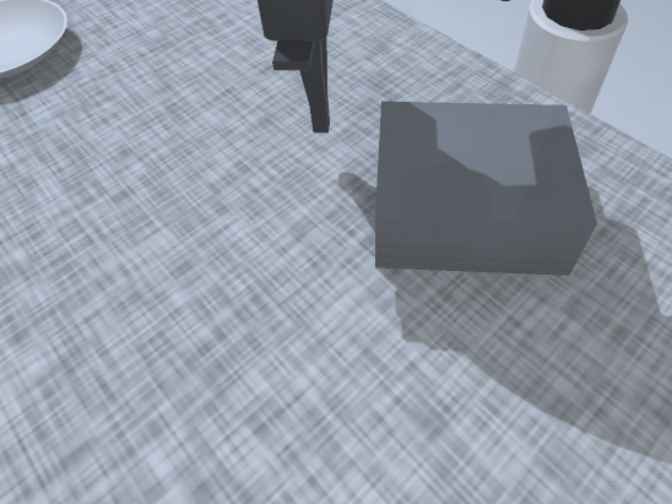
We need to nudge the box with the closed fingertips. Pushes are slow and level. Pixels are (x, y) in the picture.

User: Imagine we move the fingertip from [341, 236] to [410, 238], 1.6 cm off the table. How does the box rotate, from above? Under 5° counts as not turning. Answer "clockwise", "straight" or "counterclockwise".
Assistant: counterclockwise
